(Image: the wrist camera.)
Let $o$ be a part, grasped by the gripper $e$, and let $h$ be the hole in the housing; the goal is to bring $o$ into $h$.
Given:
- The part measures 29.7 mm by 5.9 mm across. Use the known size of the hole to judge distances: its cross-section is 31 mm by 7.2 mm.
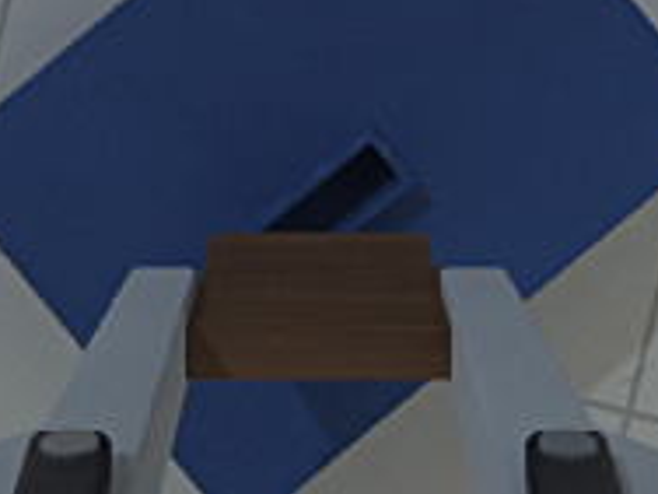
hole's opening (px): (301, 231)
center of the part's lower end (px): (318, 254)
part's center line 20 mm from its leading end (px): (318, 304)
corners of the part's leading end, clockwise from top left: (211, 232), (425, 232), (425, 275), (211, 275)
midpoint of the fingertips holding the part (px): (318, 312)
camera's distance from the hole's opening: 18.9 cm
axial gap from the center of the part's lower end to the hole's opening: 1 mm
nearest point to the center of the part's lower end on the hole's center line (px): (301, 234)
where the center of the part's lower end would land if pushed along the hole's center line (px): (318, 250)

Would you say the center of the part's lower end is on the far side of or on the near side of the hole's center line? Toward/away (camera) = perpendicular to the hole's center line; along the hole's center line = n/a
far side

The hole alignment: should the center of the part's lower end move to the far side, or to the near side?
near side

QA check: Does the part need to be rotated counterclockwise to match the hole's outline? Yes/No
Yes

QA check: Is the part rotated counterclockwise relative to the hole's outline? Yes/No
No
